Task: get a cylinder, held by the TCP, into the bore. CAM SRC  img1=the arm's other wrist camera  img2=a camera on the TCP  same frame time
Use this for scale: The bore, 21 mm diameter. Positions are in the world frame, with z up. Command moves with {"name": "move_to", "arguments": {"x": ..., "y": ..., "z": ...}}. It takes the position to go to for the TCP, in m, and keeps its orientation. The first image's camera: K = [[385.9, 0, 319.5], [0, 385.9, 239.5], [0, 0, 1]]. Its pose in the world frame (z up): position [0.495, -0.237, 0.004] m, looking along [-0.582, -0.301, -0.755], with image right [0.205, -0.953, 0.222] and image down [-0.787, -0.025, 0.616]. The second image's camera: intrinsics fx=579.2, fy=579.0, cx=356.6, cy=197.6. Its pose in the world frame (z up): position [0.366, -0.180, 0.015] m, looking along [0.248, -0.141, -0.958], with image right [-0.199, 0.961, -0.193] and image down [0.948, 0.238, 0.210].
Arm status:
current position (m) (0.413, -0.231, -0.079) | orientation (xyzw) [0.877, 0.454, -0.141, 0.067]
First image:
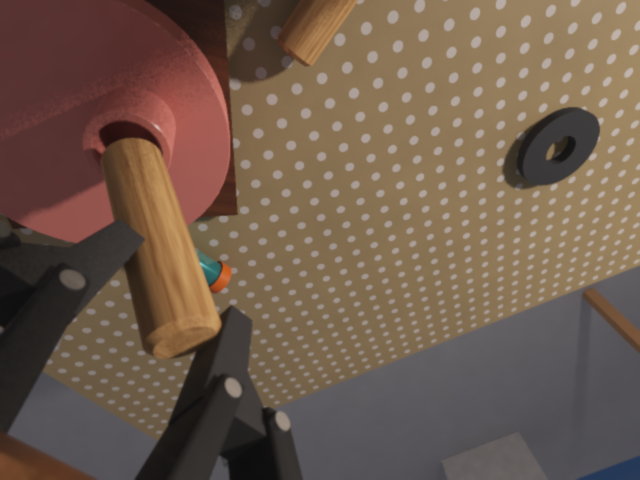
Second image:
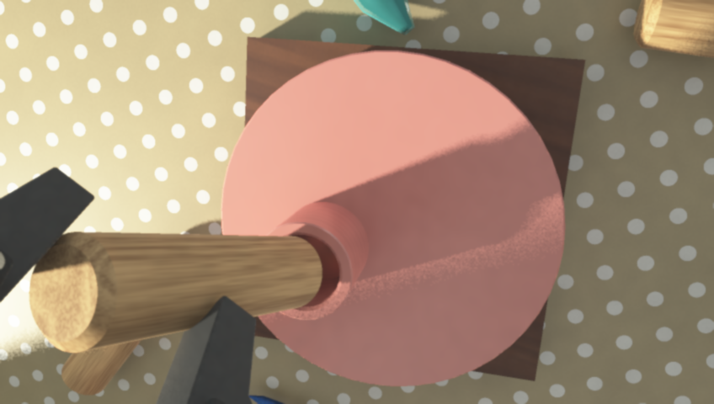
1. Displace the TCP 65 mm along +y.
{"name": "move_to", "arguments": {"x": 0.413, "y": -0.166, "z": -0.079}}
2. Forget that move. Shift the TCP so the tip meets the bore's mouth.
{"name": "move_to", "arguments": {"x": 0.414, "y": -0.229, "z": -0.082}}
